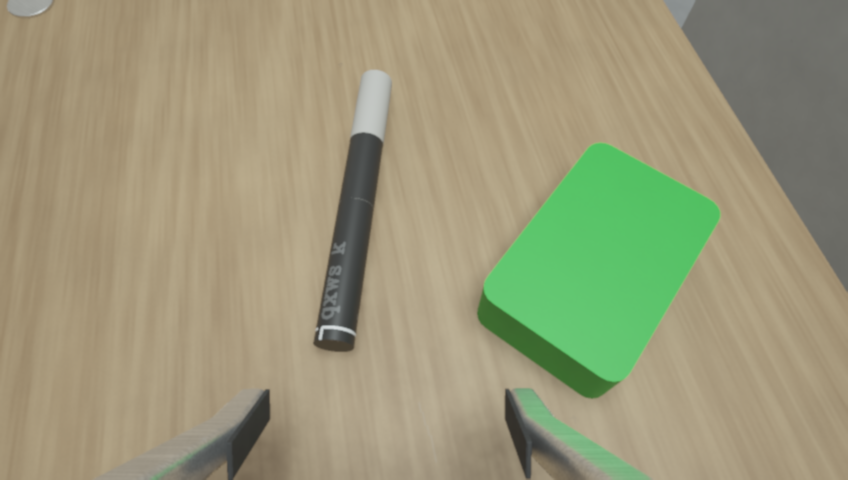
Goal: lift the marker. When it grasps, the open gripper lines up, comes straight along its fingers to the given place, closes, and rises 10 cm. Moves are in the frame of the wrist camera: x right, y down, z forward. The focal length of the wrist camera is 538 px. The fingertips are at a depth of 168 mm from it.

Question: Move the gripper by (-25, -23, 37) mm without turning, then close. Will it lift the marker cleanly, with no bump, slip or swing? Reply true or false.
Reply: false

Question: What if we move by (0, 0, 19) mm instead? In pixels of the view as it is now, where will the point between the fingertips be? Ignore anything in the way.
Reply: (391, 386)

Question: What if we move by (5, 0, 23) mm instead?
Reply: (406, 383)

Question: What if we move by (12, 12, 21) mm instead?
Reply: (424, 419)

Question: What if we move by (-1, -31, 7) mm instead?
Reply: (386, 302)

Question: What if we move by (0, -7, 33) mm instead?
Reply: (393, 357)
